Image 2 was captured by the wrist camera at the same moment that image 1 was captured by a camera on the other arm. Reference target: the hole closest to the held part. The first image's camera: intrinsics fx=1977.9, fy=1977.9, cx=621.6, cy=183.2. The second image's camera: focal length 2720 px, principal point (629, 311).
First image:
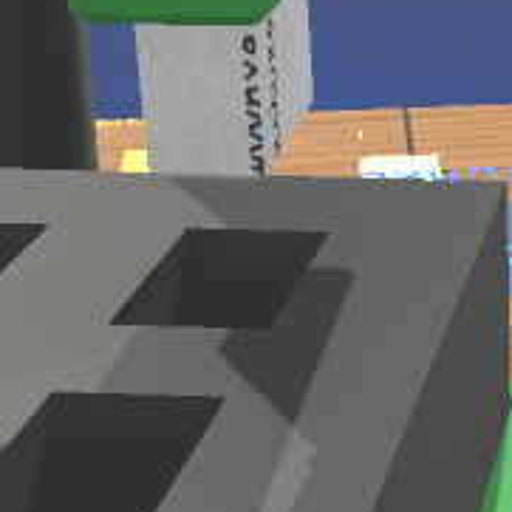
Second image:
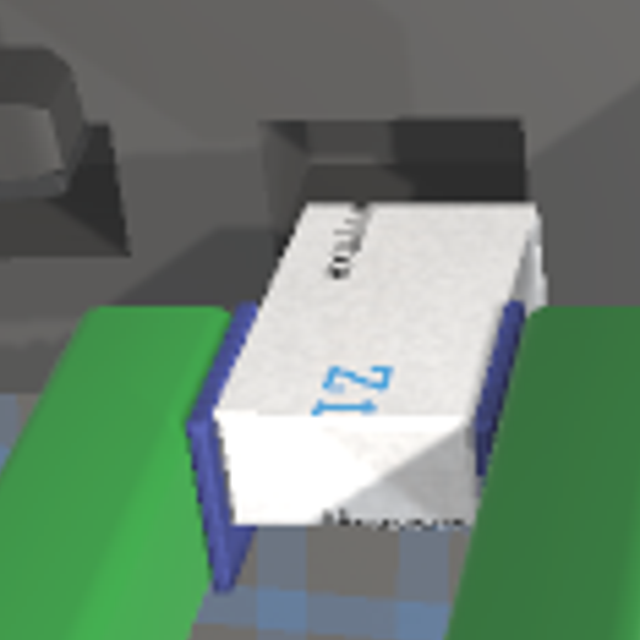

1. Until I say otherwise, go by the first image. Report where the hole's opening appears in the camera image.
(225, 275)

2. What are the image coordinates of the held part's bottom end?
(235, 141)

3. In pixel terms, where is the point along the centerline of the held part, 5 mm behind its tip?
(230, 76)

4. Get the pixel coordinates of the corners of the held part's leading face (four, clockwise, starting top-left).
(213, 107), (304, 109), (259, 180), (159, 177)

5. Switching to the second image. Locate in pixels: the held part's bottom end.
(428, 253)

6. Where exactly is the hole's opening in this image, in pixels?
(396, 188)

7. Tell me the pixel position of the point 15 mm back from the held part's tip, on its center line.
(388, 365)

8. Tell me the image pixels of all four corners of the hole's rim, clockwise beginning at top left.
(257, 120), (522, 117), (532, 255), (274, 256)

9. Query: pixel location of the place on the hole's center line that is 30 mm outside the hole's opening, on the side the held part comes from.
(329, 408)

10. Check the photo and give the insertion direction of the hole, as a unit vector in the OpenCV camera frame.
[0.07, -0.50, 0.86]

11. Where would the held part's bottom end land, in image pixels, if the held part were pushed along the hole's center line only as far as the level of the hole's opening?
(444, 192)

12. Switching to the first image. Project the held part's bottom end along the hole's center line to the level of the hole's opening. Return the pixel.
(243, 258)

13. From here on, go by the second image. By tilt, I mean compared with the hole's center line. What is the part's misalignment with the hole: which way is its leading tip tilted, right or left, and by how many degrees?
Right, 2 degrees

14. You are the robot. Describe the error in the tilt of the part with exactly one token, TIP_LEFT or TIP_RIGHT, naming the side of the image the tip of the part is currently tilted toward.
TIP_RIGHT

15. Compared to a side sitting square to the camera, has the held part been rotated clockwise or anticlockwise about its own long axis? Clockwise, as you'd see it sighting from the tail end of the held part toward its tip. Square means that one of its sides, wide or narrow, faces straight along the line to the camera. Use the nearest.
anticlockwise

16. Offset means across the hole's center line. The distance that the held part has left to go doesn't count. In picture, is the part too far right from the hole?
Yes

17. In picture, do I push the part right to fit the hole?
No

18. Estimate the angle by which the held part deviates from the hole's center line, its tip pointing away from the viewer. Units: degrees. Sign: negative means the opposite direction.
-1
